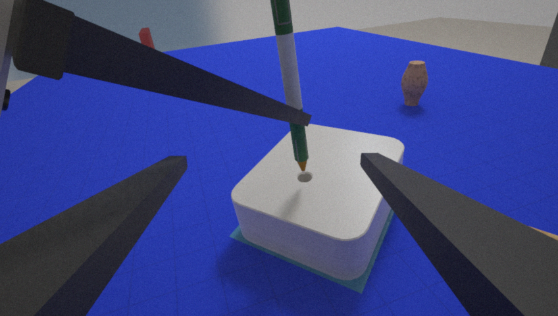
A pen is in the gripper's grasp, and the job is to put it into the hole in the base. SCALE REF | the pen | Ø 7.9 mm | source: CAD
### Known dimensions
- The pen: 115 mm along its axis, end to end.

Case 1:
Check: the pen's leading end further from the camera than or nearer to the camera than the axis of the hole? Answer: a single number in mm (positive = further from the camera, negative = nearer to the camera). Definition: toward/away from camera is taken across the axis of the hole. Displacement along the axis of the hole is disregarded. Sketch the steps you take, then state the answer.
Leading end at (303, 173), hole at (304, 176)
Gap along the axis ≈ 6.0 mm
Pushed straight in, it lands at (304, 181)
Its miss has a component of 4.9 px nearer to the camera
Scale that way ≈ 1.07 px/mm
Offset = 4.9 / 1.07 = 4.6 mm
Final answer: -4.6
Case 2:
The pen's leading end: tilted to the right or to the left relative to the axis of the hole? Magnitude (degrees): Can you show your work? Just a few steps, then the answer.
Leading end at (303, 173)
50 mm back along its center line: (292, 92)
If it were straight, that would be at (294, 93)
The difference has a component of 2.1 px to the left
At about 2.07 px/mm, that's 2.1 / 2.07 = 1.0 mm
Its tail end leans asin(1.0 / 50) = 1° that way, so its leading end points to the right
Final answer: 1° right
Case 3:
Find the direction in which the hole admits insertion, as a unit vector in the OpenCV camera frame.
[0.13, 0.81, 0.57]
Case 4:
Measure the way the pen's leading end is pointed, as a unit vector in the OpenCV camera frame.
[0.15, 0.82, 0.56]
